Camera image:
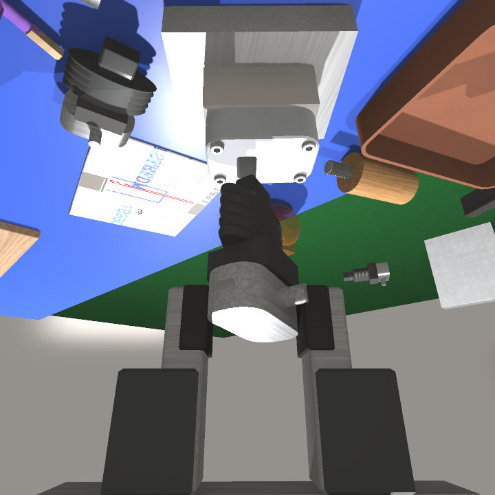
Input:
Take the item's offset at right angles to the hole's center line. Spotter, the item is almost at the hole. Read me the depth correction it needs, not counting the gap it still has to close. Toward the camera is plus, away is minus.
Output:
-16.3 mm

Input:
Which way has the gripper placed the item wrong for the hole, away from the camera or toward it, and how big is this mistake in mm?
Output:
Toward the camera, 16.3 mm.

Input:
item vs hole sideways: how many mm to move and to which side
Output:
2.6 mm, left

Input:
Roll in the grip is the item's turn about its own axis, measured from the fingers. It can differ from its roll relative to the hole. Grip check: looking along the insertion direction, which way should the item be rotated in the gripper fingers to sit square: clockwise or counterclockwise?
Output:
Clockwise

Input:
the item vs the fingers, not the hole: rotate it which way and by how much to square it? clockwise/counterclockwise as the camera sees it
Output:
clockwise, 31°

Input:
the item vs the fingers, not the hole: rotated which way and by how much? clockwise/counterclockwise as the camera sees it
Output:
counterclockwise, 31°

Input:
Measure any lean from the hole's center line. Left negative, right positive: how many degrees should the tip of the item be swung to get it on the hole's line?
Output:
-2°

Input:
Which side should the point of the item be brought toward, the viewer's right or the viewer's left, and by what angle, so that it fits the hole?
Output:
The viewer's left, 2°

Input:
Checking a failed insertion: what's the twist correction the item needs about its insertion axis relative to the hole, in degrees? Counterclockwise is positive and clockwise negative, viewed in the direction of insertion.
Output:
-31°

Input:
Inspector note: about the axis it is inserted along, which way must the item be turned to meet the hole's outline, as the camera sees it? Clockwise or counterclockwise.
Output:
clockwise

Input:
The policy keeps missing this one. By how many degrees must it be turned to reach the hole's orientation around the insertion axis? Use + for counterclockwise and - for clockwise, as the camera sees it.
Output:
-31°

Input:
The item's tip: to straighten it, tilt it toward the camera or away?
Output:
Toward, by 8°.
